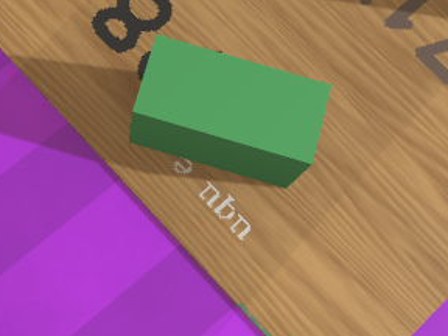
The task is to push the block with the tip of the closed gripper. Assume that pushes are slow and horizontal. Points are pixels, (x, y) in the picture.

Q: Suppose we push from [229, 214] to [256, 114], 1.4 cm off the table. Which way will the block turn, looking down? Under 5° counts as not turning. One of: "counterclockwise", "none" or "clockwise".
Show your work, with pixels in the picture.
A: In the picture, it goes mostly up.
The center of mass is at [224, 115].
The push's line passes right of the center of mass.
Pushing up, right of the center of mass, turns it counterclockwise.
Answer: counterclockwise
